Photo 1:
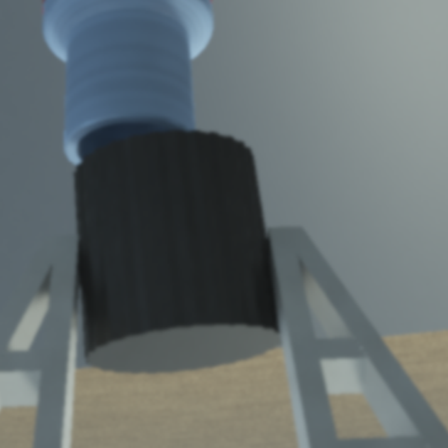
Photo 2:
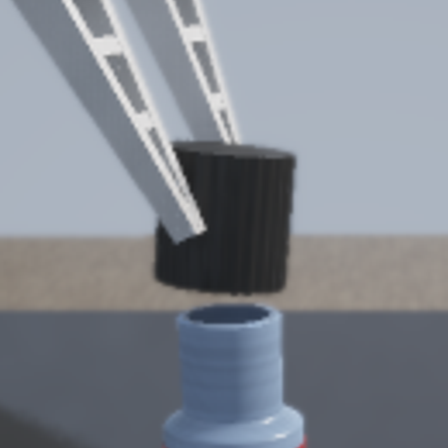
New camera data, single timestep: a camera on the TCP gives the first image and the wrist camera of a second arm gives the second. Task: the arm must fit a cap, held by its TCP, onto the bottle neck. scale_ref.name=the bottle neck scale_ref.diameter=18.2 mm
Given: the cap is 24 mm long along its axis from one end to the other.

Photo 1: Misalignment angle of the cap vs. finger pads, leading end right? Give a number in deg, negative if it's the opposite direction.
-4
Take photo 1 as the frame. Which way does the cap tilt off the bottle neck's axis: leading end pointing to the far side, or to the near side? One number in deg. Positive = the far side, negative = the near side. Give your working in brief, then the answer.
If it were straight, the cap would be seen about 62° from end-on
It's seen about 68° from end-on
Its tail end leans 68 - 62 = 6° to the far side, so its leading end points to the near side
Final answer: -6
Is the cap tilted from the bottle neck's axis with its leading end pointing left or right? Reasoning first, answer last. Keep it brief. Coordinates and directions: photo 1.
Leading end at (164, 168)
20 mm back along its center line: (181, 321)
If it were straight, that would be at (170, 317)
The difference has a component of 10.6 px right
At about 8.3 px/mm, that's 10.6 / 8.3 = 1.3 mm
Its tail end leans asin(1.3 / 20) = 4° that way, so its leading end points left
Final answer: Left
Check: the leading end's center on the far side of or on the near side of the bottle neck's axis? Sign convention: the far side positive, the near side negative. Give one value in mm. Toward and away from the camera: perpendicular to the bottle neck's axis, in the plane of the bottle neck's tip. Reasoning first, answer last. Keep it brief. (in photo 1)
Photo 1: leading end at (164, 168), bottle neck at (130, 149)
Photo 2: leading end at (220, 281), bottle neck at (229, 314)
Let g be the gap along the axis, d the offset away from photo 1's camera, and s the offset to the right in photo 1
s ≈ 4.4 mm
In photo 1 it looks 2.6 mm out along the axis: 0.87 g + 0.48 d - 0.01 s = 2.6
In photo 2 it looks -1.4 mm across the axis (right is positive): 0.93 d + 0.36 s = -1.4
Solving: g = 4.8 mm, d = -3.2 mm
Final answer: -3.2
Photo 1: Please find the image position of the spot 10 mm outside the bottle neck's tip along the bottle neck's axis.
(132, 216)
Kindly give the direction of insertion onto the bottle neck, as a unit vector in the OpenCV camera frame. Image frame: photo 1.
[-0.03, -0.82, 0.58]
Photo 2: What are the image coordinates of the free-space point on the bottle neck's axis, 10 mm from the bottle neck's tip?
(226, 258)
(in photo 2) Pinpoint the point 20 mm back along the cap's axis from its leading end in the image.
(227, 169)
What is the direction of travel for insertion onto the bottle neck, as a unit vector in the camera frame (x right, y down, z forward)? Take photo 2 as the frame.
[0.01, 0.94, 0.34]
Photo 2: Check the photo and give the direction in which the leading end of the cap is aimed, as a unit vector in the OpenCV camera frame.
[-0.09, 0.95, 0.30]
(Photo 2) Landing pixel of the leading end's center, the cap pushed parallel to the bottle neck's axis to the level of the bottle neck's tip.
(221, 307)
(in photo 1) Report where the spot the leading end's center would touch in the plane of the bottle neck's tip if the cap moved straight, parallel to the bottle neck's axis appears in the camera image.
(162, 137)
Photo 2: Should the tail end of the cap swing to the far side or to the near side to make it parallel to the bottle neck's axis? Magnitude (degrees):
Near side, 1°
